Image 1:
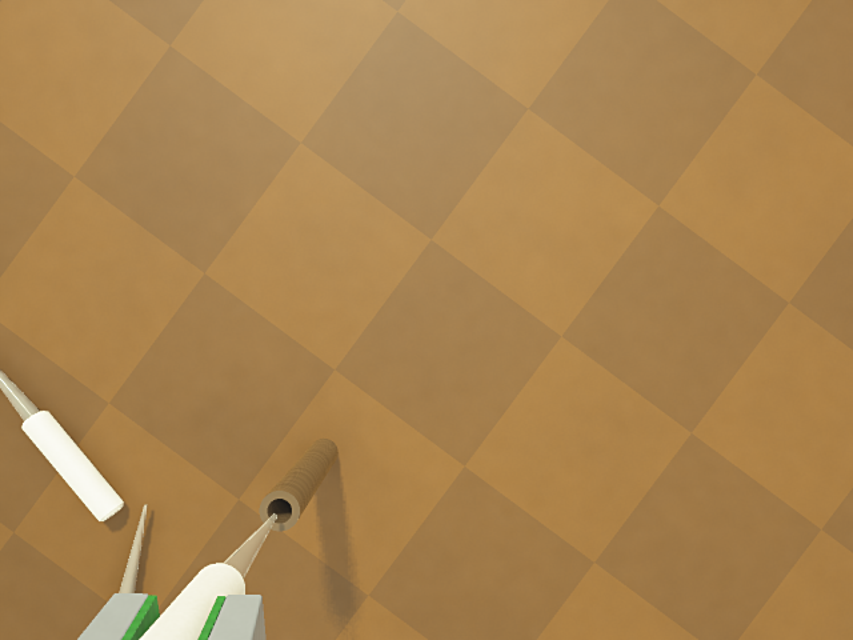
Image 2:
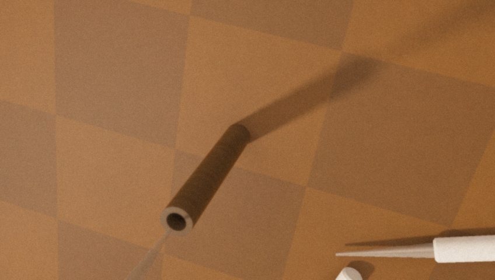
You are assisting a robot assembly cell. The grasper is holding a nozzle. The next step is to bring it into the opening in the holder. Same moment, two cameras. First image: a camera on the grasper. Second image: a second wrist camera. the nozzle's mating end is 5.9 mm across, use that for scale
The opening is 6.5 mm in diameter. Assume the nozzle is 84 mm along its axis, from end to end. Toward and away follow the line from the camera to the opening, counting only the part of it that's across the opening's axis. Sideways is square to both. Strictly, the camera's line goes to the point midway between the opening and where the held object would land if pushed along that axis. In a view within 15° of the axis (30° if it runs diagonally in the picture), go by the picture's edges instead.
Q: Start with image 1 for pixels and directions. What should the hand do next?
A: It's lined up and straight, so push it straight in.
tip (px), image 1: (275, 515)
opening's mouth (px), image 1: (279, 510)
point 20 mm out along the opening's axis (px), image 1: (257, 539)
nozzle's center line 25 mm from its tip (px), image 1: (244, 555)
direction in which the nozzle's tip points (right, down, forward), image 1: [0.00, -0.01, 1.00]
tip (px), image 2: (169, 230)
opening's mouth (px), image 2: (176, 221)
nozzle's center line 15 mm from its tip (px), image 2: (146, 262)
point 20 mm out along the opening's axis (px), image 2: (146, 263)
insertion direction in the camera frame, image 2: [0.27, -0.40, 0.88]
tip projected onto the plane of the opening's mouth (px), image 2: (175, 222)
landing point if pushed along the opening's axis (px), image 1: (279, 510)
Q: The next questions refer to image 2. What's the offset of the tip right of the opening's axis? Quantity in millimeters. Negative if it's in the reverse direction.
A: 0
